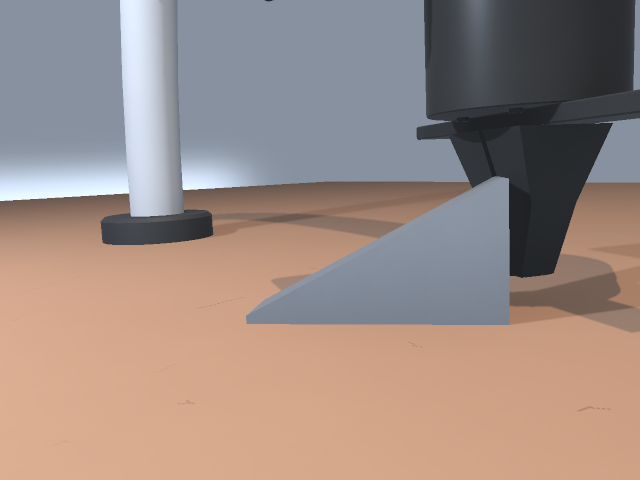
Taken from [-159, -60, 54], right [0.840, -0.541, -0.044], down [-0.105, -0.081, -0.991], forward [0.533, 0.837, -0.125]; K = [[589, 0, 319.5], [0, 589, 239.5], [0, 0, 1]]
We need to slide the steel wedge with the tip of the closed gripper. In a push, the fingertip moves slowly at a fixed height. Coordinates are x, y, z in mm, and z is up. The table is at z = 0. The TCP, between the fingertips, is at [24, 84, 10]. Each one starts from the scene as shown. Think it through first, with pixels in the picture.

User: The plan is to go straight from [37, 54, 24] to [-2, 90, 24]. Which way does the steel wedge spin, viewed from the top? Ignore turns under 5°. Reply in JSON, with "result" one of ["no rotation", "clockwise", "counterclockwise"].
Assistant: Center of mass: [411, 270]
Path: [620, 240] to [465, 243]
Looking along the push, its line passes 11 mm right of the center of mass.
Pushing on the right turns it counterclockwise.
Answer: {"result": "counterclockwise"}

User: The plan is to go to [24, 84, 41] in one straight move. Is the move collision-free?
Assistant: Path of the gripper's tip: [524, 273] to [524, 190]
Height above the table: 10 mm to 41 mm
Nothing is in the way.
Answer: Yes

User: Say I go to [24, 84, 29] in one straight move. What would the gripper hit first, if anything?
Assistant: Path of the gripper's tip: [524, 273] to [524, 223]
Height above the table: 10 mm to 29 mm
Nothing is in the way.
Answer: Nothing

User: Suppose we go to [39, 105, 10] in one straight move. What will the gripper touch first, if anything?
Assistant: Path of the gripper's tip: [524, 273] to [506, 262]
Height above the table: 10 mm to 10 mm
Nothing is in the way.
Answer: Nothing
